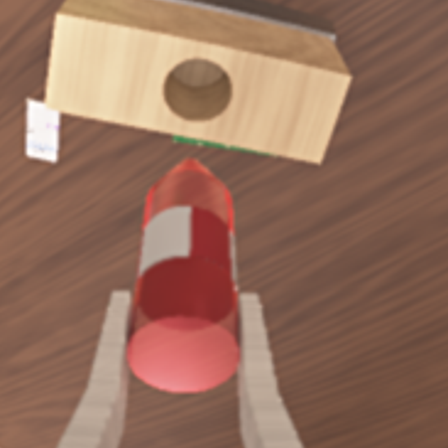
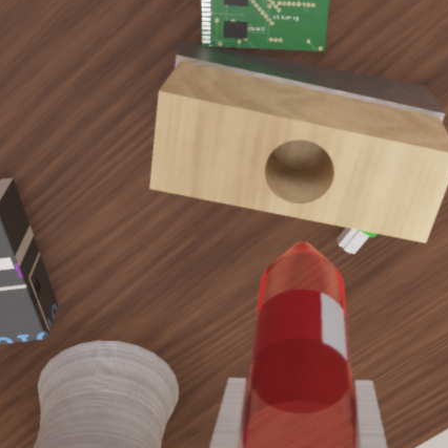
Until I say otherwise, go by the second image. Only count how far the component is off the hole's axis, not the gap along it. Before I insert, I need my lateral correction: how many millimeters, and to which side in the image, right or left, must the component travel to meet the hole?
2.1 mm, left

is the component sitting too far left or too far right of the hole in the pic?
too far right
